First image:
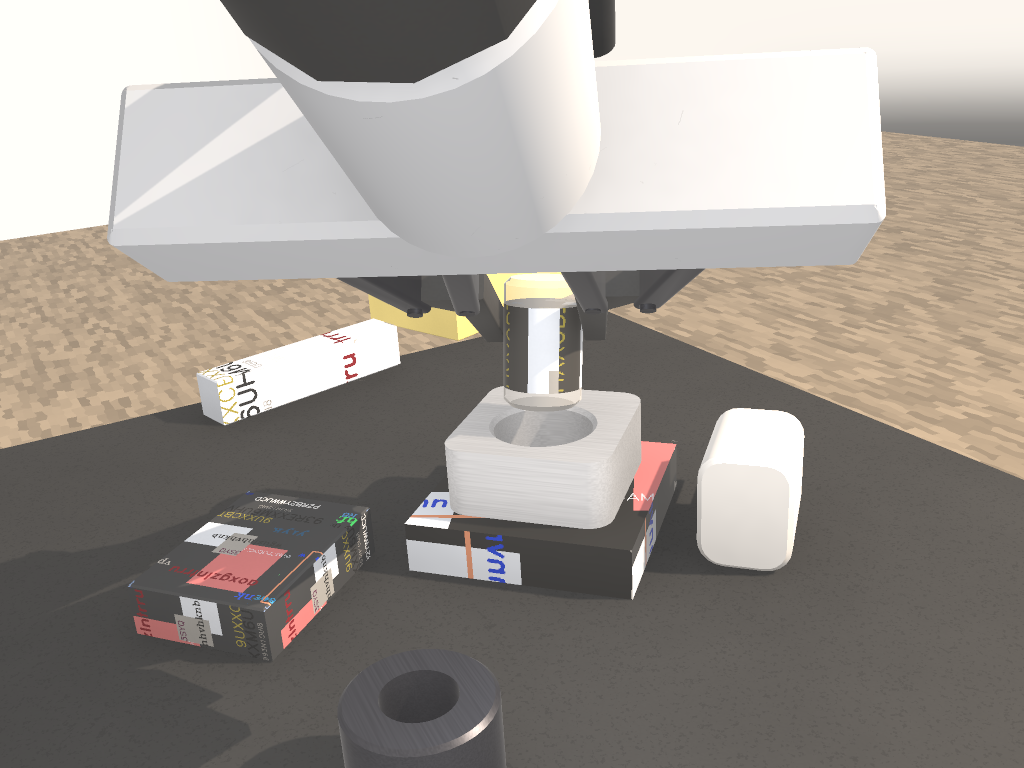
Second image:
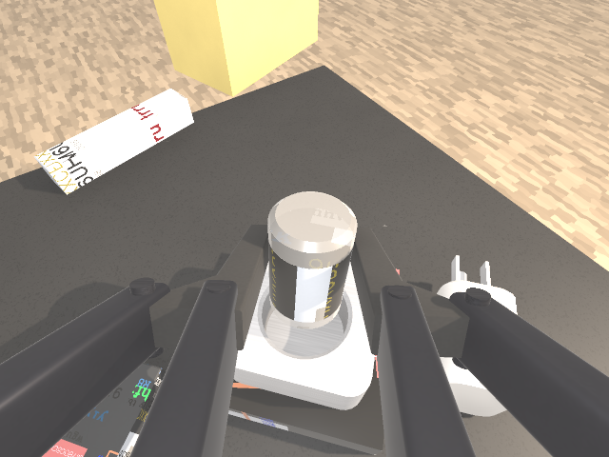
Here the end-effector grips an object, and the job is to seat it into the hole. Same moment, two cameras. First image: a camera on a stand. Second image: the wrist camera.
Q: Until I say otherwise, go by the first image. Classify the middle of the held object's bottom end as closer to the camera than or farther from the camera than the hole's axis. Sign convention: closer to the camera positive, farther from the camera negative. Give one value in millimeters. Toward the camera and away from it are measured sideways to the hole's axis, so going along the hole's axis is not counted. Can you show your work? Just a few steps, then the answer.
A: The first image: leading end at (542,403), hole at (543,423)
The second image: leading end at (305,300), hole at (305,311)
Let g be the gap along the axis, d the offset away from the first image's camera, and s the offset to the right in the first image
s ≈ 0.1 mm
In the first image it looks 6.5 mm out along the axis: 0.92 g + 0.4 d = 6.5
In the second image it looks 3.6 mm out along the axis: 0.4 g + 0.91 d + 0.08 s = 3.6
Solving: g = 6.6 mm, d = 1.0 mm
Answer: -1.0
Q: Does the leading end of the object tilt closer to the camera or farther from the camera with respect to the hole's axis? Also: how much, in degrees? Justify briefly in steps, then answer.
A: If it were straight, the object would be seen about 67° from end-on
It's seen about 77° from end-on
Its upper end leans 77 - 67 = 10° farther from the camera, so its leading end points closer to the camera
Answer: 10 deg closer
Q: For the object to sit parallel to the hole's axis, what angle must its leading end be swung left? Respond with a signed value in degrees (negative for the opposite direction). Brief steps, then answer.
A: Leading end at (542,403)
30 mm back along its center line: (543,311)
If it were straight, that would be at (537,314)
The difference has a component of 6.0 px right
At about 3.2 px/mm, that's 6.0 / 3.2 = 1.9 mm
Its upper end leans asin(1.9 / 30) = 4° that way, so its leading end points left
Answer: -4
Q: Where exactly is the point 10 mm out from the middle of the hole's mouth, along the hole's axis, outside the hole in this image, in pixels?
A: (541,395)
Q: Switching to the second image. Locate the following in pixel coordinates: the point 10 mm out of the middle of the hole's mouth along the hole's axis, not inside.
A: (305,299)
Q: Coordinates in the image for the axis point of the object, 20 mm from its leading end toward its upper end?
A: (308,263)
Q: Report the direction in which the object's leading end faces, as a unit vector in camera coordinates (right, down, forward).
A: [-0.05, 0.72, 0.69]
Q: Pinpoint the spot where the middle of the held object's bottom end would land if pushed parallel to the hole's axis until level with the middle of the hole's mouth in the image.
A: (305,308)
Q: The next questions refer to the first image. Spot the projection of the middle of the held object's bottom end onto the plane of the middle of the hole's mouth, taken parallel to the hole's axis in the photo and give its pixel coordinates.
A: (543,422)
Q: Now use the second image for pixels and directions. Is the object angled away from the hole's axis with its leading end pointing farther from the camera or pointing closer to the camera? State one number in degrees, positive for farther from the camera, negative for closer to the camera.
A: -9
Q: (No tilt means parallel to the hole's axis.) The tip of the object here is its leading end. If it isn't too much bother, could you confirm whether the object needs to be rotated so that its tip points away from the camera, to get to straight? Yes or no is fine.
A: Yes
